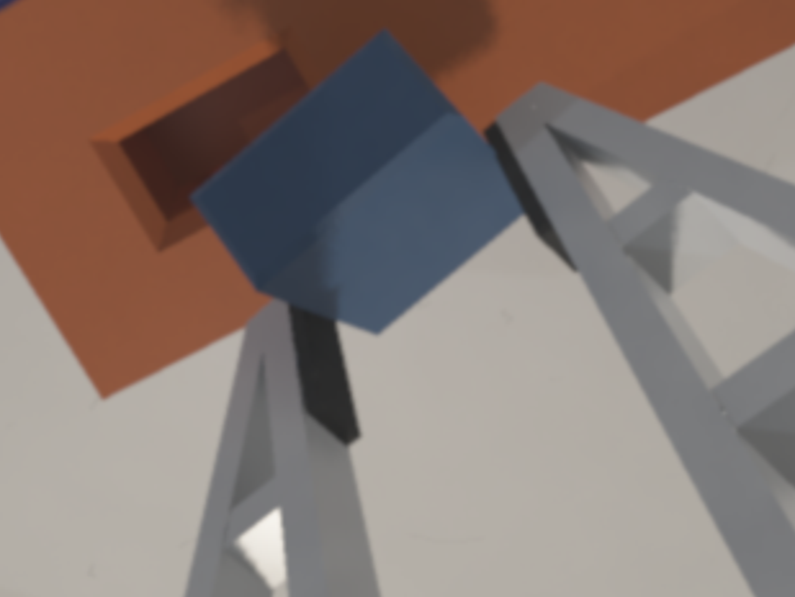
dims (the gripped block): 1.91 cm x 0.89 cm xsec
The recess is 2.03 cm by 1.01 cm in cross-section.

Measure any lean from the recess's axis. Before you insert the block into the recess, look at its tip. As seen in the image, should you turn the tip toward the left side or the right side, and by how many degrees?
The left side, 18 degrees

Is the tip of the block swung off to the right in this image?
Yes.

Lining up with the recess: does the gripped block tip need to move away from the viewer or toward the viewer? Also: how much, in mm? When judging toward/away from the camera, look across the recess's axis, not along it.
toward, 5.2 mm

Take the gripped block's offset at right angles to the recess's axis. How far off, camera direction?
5.2 mm too far from the camera.

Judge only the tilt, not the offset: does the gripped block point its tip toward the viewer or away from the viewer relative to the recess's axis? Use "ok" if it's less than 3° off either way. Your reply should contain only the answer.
away

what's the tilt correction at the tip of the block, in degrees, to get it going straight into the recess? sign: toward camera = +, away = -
+29°

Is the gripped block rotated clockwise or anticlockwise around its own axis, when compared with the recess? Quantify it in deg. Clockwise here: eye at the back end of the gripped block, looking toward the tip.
anticlockwise, 13°

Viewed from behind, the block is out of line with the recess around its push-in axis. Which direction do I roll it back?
Clockwise

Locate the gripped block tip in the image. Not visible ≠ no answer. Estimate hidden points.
(428, 233)

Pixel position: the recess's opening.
(223, 141)

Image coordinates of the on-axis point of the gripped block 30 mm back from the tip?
(331, 165)

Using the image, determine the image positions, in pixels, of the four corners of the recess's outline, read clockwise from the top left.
(114, 146), (284, 51), (334, 136), (164, 228)

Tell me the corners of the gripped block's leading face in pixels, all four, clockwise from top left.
(333, 262), (475, 142), (528, 202), (381, 325)

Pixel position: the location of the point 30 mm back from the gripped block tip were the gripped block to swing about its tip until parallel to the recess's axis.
(459, 380)

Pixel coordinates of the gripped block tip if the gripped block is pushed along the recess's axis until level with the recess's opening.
(421, 199)
